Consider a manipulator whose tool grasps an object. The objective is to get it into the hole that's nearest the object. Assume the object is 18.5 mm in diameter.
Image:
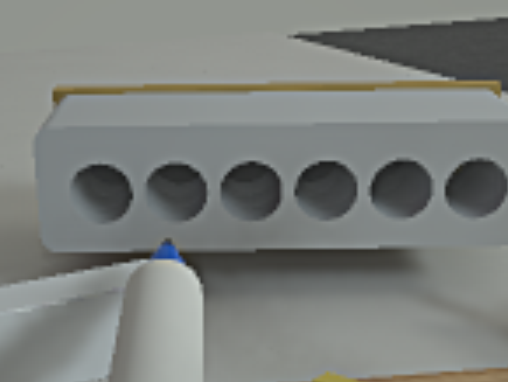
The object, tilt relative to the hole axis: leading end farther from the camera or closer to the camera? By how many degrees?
0°
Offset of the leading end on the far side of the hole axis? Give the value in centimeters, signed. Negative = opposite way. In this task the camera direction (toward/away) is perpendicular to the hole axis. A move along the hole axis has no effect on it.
0.01
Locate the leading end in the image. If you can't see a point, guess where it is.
(168, 241)
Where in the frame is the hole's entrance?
(176, 193)
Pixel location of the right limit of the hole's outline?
(207, 196)
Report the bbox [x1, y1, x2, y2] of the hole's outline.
[144, 162, 207, 222]
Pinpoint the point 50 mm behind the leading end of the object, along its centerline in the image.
(160, 325)
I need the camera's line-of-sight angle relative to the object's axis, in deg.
22°
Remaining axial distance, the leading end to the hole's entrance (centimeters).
Unclear at this size: roughly 3.60 to 6.50 cm. A closer look would settle it.
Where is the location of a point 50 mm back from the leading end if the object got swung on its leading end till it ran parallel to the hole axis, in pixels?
(158, 324)
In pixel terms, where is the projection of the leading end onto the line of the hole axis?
(171, 241)
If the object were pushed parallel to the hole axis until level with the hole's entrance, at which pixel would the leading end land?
(173, 193)
